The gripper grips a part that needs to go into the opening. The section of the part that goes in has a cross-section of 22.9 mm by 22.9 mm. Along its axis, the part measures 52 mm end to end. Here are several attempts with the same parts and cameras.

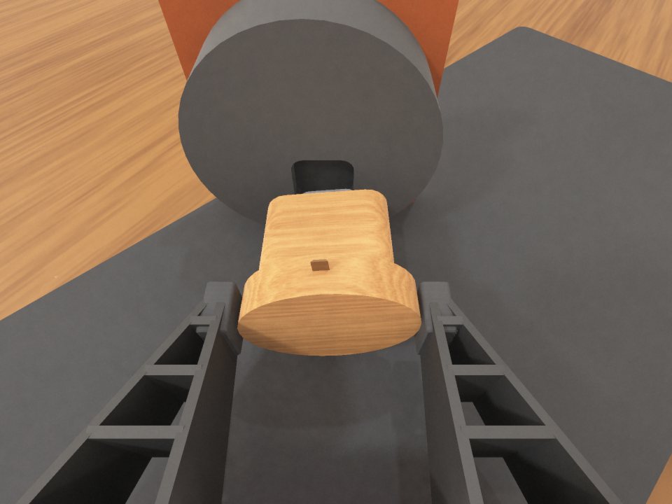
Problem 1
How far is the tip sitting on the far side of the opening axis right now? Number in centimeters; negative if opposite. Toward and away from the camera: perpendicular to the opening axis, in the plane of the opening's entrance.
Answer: 0.41
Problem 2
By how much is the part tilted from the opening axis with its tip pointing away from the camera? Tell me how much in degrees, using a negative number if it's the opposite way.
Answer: 2

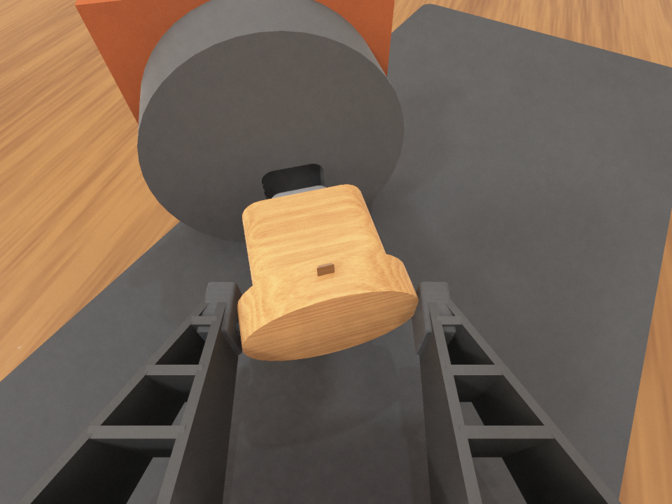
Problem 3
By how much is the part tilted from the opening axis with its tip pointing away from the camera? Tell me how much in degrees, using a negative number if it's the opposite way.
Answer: 0

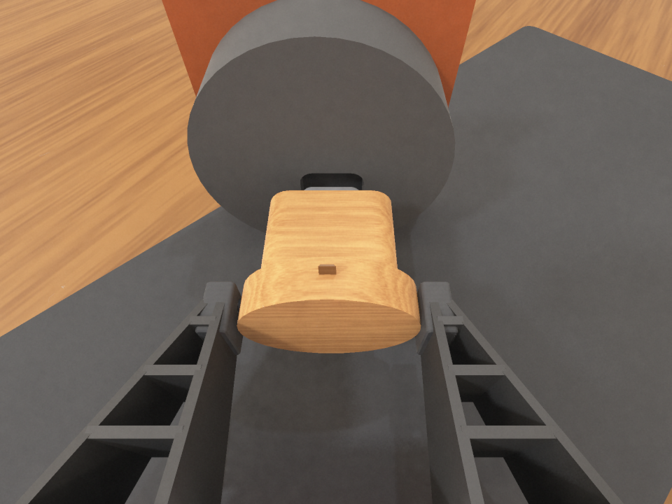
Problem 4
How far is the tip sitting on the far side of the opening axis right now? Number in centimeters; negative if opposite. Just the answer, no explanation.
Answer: 0.00
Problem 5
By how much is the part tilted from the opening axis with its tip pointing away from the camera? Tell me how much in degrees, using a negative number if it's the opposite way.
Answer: 0

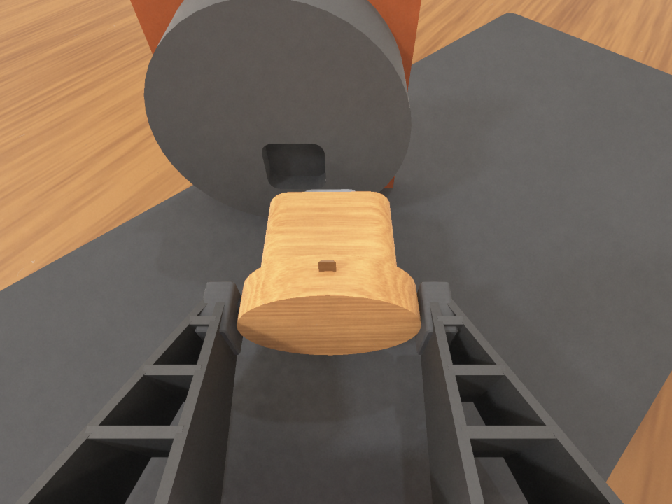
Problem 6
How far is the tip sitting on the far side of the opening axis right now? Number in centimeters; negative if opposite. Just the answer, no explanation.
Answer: 0.56
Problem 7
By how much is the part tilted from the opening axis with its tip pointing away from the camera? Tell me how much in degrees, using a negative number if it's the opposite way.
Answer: 3

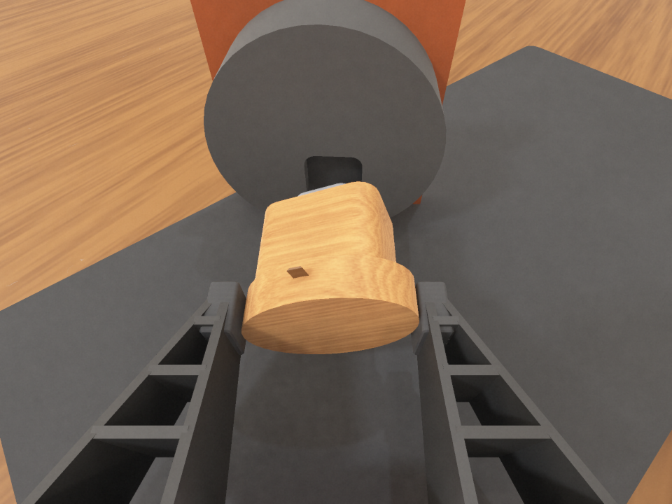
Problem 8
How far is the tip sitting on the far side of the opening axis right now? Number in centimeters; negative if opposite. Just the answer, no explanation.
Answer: -0.39
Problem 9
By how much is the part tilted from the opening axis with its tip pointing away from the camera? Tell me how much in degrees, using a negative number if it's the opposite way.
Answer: -3

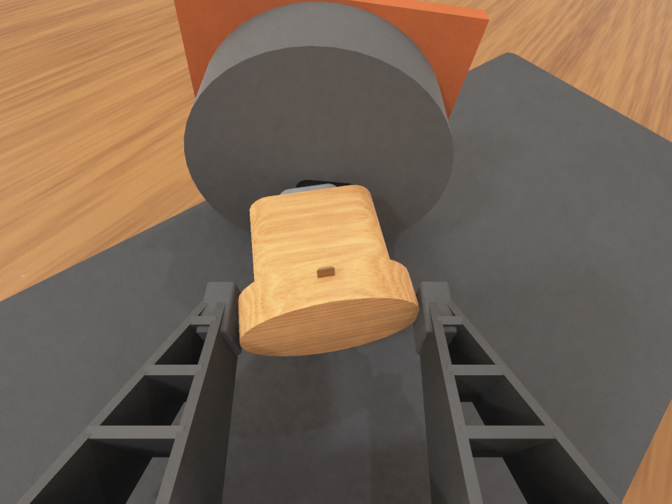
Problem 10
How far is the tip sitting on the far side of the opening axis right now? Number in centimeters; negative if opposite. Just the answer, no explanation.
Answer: -0.21
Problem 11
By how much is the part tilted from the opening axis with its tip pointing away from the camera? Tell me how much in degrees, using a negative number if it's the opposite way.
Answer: -1

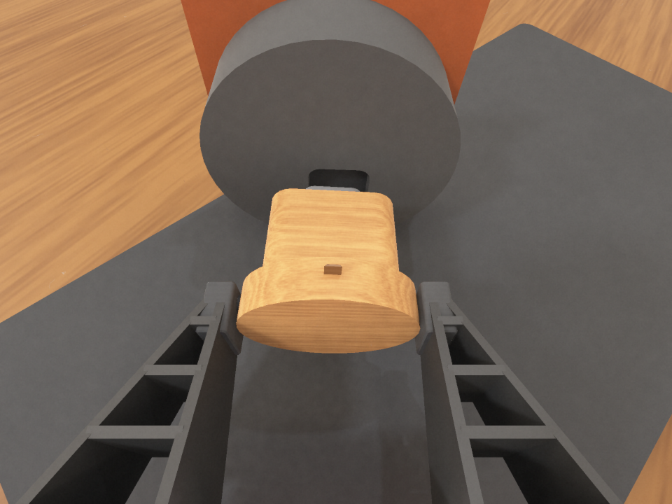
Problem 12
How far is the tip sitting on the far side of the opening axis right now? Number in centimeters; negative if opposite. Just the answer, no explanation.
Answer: -0.22
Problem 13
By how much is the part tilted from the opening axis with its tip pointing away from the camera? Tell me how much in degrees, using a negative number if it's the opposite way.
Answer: 2

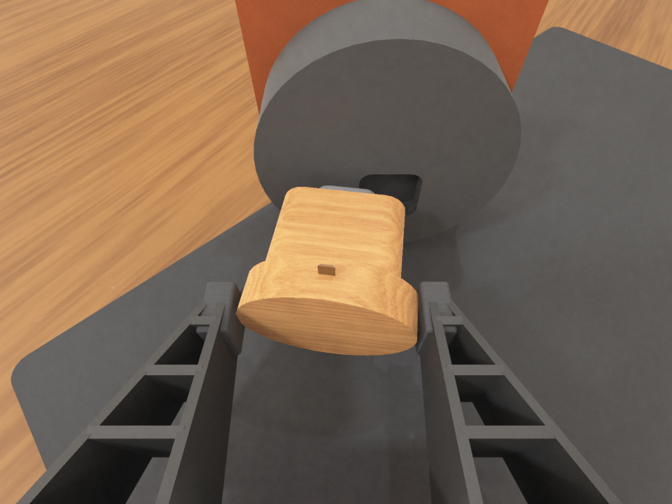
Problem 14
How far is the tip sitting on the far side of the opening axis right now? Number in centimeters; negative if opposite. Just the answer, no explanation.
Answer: -0.24
